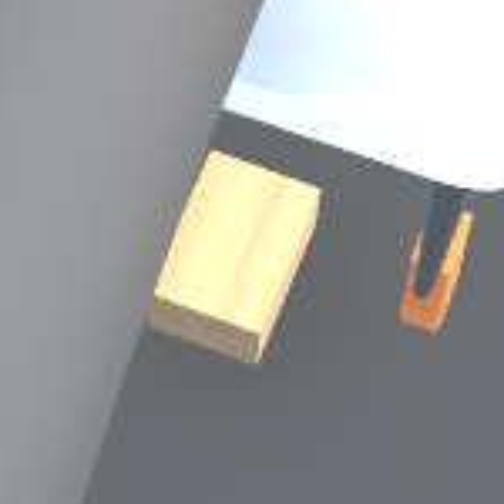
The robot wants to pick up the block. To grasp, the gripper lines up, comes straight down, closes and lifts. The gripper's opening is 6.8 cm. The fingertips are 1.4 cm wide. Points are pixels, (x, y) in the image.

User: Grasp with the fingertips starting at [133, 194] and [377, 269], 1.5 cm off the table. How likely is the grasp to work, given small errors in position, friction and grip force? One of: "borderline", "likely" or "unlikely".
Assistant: likely
